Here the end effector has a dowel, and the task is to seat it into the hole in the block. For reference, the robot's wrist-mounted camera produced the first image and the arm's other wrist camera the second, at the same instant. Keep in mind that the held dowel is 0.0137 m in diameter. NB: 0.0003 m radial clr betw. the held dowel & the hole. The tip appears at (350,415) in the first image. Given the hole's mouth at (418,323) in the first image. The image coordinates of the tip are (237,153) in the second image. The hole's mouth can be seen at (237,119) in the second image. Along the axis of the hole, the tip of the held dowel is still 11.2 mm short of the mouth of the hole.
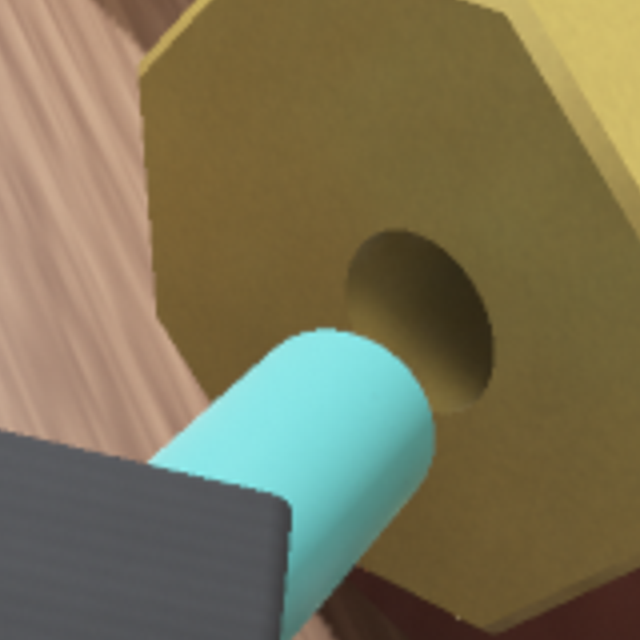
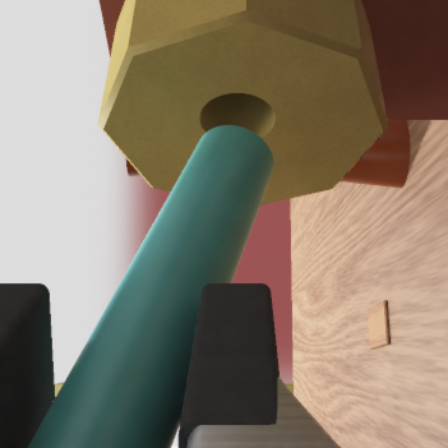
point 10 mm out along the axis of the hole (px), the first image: (326,375)
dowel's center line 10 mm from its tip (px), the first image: (294,473)
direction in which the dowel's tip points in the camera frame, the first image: [0.31, -0.49, 0.82]
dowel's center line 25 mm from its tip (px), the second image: (192,250)
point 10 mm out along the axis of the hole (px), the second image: (237,161)
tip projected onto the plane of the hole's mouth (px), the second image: (237,106)
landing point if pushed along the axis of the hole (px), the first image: (452,355)
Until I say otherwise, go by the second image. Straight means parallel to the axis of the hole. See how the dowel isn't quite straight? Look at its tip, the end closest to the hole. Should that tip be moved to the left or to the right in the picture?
Left
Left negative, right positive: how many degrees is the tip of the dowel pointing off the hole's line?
15°
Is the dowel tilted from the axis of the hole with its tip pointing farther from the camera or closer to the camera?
farther
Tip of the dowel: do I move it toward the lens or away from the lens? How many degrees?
Toward the lens, 16°
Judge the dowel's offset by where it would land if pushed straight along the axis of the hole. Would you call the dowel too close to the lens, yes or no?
Yes
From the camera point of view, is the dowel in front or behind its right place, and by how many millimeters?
In front, 3.5 mm
